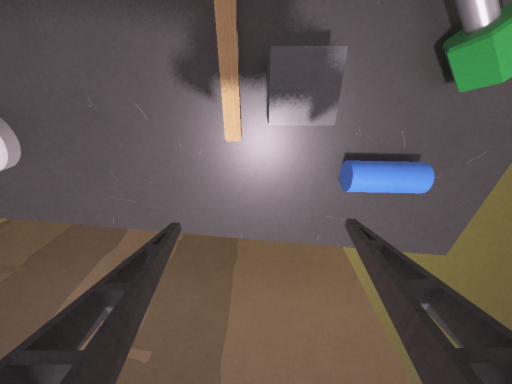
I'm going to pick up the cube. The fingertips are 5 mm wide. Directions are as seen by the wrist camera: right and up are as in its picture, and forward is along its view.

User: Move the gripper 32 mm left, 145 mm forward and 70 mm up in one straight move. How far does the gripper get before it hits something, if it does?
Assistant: All the way
